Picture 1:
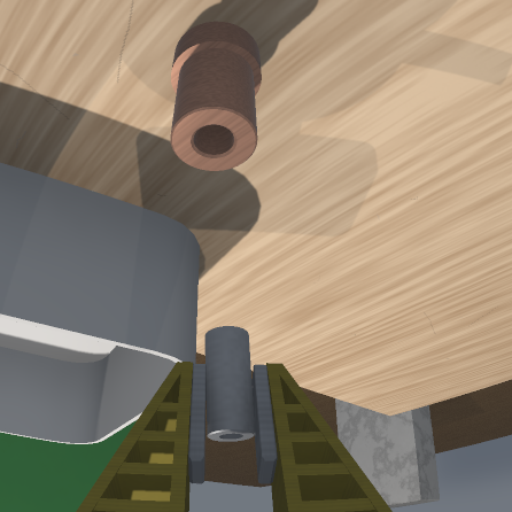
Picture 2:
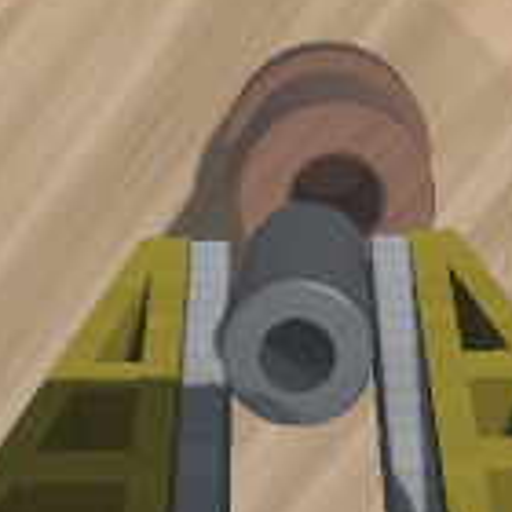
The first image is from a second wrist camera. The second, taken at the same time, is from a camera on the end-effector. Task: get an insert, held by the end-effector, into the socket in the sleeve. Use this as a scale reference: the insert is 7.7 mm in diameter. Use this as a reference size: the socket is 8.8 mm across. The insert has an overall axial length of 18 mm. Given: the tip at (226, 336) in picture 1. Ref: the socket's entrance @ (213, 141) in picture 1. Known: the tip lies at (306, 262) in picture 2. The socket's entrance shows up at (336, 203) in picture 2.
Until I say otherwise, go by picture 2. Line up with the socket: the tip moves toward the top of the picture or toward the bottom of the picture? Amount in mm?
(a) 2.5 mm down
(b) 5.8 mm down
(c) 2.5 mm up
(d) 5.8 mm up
b

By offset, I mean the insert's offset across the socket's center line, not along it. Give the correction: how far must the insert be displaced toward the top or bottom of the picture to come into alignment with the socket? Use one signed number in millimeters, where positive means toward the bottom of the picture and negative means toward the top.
+5.8 mm

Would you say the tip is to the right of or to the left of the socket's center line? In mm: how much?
Left, 3.3 mm

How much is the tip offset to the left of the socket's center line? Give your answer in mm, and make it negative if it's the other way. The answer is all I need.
3.3
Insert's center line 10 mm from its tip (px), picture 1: (229, 390)
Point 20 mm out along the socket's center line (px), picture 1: (211, 210)
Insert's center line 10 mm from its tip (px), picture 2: (302, 309)
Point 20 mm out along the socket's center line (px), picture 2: (344, 257)
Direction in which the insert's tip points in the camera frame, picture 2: [0.02, -0.20, 0.98]
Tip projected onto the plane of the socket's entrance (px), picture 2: (300, 142)
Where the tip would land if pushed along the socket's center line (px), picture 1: (227, 161)
